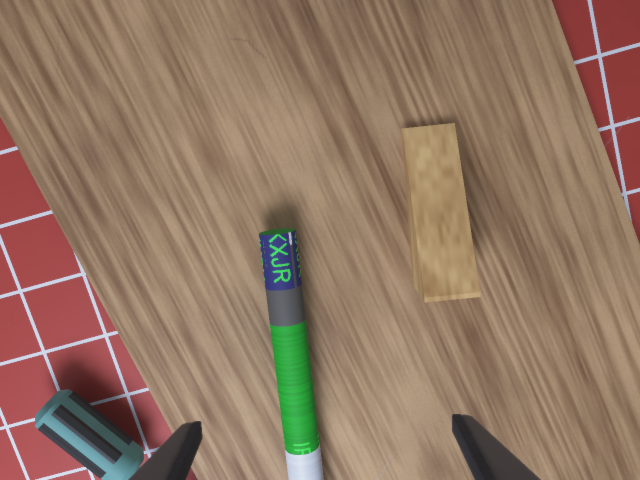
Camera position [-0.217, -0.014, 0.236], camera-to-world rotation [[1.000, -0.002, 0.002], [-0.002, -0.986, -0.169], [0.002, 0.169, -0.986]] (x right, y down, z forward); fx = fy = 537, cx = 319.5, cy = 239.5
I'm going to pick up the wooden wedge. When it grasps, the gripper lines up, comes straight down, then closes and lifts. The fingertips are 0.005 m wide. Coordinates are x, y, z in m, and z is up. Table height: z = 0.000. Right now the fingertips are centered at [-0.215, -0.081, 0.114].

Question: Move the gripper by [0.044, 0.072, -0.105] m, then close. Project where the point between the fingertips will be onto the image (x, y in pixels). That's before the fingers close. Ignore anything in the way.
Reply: [429, 136]

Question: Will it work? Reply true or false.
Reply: false

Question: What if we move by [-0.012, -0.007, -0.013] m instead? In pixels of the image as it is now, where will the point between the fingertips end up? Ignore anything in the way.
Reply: [282, 424]

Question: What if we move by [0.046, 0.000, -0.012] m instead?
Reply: [498, 402]

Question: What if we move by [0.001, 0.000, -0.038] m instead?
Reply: [328, 363]

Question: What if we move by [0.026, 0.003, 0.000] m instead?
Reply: [435, 413]

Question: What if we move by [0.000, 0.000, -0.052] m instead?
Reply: [324, 348]

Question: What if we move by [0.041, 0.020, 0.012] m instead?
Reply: [515, 367]

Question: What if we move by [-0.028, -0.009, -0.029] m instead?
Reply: [231, 403]
